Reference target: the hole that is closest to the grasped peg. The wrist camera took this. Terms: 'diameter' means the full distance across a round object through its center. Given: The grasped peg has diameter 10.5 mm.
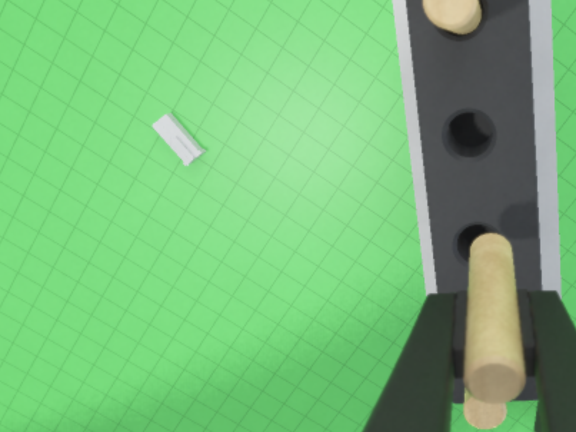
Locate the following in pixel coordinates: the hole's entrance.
(478, 246)
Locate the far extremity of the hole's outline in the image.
(477, 266)
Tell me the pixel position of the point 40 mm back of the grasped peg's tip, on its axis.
(494, 357)
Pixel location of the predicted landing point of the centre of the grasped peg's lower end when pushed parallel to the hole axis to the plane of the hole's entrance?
(490, 230)
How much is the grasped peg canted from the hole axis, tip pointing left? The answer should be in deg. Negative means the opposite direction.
1
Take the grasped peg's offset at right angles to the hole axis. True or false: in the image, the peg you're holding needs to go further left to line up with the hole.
True
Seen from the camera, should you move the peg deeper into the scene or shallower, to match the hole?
Deeper
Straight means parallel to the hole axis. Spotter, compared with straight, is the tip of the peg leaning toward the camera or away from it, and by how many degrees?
Toward the camera, 6°
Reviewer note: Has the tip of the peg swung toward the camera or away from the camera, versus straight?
The tip has swung 6° toward the camera.
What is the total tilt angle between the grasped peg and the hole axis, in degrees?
6 degrees
